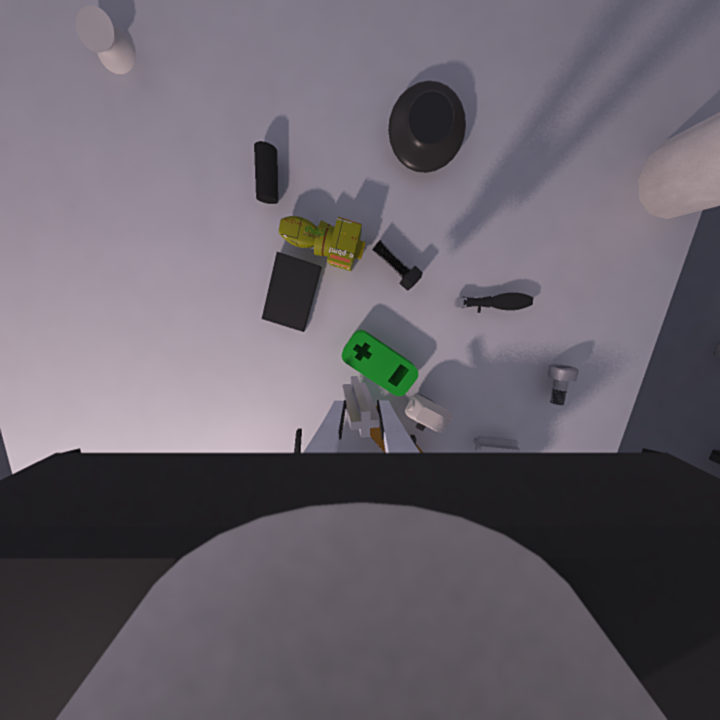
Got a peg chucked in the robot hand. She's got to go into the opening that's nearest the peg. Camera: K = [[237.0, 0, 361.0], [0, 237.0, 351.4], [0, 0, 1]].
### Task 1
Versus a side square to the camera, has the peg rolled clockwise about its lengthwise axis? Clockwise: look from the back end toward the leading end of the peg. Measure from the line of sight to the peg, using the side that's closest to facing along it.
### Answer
yes
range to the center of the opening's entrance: 22.5 cm
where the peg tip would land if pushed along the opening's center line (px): x=355, y=362
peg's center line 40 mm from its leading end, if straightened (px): x=351, y=413
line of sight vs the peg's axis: 29°
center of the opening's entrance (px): x=362, y=351
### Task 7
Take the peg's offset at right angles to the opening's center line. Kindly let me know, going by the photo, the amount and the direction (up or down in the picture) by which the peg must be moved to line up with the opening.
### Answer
Up, 10.9 mm
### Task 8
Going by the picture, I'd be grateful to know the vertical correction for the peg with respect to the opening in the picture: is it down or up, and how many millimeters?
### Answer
Up, 10.9 mm
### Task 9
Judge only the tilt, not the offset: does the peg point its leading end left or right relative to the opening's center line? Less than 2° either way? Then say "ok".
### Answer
left
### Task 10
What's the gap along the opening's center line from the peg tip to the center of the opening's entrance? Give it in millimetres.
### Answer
Can't tell exactly from nearly end-on: roughly 53 to 76 mm. A side view would help.
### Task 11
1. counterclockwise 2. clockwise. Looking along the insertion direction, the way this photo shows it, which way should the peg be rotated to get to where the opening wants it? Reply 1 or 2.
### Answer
2
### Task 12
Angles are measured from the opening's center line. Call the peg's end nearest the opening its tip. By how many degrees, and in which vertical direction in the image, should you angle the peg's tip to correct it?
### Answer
7° down
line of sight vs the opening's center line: 12°
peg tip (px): x=353, y=386
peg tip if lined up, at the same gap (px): x=363, y=371
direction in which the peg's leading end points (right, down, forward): [-0.18, -0.33, 0.93]
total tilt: 13°
